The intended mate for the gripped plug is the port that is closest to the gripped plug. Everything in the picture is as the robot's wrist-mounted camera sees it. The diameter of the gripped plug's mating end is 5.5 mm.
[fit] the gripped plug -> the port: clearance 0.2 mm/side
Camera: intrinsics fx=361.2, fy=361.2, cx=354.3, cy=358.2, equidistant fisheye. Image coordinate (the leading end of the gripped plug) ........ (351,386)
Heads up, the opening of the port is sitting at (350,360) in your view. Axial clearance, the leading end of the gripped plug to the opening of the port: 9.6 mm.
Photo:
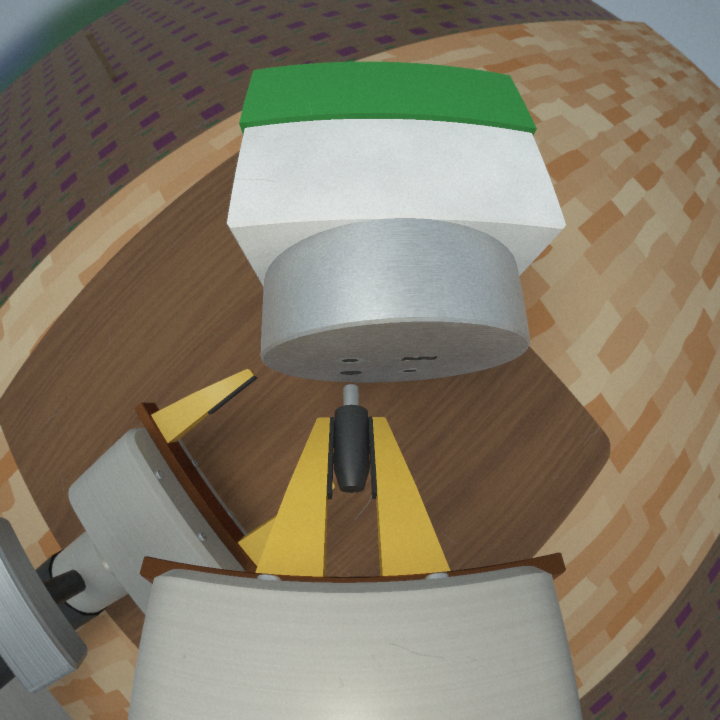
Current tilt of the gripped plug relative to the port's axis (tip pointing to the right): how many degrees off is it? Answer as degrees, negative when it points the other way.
+1
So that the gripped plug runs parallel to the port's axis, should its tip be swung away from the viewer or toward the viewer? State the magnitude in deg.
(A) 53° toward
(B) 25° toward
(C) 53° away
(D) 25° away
B
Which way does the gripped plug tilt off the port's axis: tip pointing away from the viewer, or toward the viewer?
away
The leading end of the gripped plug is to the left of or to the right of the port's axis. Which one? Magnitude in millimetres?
0.0 mm
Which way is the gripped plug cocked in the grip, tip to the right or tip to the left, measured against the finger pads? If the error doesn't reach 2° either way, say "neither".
neither
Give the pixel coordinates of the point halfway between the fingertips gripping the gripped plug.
(351,420)
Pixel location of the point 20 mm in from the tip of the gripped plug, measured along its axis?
(351,436)
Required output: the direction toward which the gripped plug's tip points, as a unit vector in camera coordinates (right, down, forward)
[-0.01, -0.79, 0.61]
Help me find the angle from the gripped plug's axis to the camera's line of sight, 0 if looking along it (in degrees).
57°
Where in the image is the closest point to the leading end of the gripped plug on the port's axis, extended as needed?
(351,386)
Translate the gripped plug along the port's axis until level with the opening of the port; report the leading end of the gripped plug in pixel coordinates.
(350,360)
